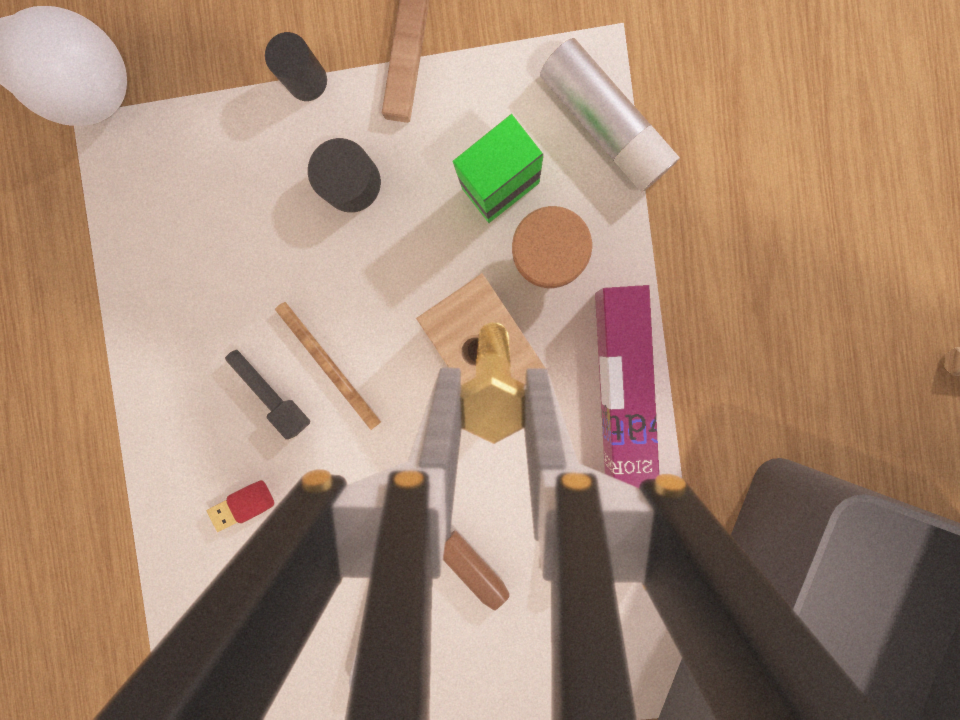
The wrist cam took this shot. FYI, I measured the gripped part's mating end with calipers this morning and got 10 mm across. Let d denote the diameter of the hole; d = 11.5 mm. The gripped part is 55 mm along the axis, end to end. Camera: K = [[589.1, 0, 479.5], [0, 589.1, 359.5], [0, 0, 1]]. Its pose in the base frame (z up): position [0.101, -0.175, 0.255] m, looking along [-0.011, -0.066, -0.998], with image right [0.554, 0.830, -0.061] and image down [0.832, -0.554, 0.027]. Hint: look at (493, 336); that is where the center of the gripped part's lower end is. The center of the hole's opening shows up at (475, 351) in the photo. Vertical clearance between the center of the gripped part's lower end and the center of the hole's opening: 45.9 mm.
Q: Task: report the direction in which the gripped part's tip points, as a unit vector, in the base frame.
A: [-0.31, 0.17, -0.94]

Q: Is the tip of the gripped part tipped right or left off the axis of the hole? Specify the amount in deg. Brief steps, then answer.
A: Tip at (493, 336)
50 mm back along its center line: (493, 404)
If it were straight, that would be at (485, 333)
The difference has a component of 6.7 px right
At about 4.09 px/mm, that's 6.7 / 4.09 = 1.6 mm
Its back end leans asin(1.6 / 50) = 2° that way, so its tip points left
Answer: Left, 2°

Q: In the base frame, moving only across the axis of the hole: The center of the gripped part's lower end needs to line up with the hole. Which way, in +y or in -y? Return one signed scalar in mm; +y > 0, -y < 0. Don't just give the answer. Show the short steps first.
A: Move right ≈ -9.2 mm, along [0.56, 0.83, 0.00]
Move down in the image ≈ 5.7 mm, along [0.83, -0.56, 0.00]
y: -9.2 × 0.83 + 5.7 × -0.56 = -10.8 mm
Answer: -10.8

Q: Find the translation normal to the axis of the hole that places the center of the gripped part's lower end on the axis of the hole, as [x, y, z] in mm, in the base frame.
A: [-0.4, -10.8, 0.0]

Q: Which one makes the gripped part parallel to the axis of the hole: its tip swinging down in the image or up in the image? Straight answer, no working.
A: Down

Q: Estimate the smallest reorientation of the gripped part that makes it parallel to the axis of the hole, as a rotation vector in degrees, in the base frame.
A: [-10, -18, 0]

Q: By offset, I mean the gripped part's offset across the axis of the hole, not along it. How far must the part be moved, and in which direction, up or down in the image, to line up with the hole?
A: 5.7 mm down

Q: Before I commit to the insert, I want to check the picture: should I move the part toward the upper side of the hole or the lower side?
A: Move it toward the lower side in the picture.
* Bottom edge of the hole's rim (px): (475, 365)
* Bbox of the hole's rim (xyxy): [461, 337, 489, 365]
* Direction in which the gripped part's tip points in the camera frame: [0.02, -0.38, 0.93]
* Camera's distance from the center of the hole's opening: 23.9 cm
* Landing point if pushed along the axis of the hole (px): (497, 337)
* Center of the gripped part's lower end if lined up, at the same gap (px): (465, 353)
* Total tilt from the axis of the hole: 21°
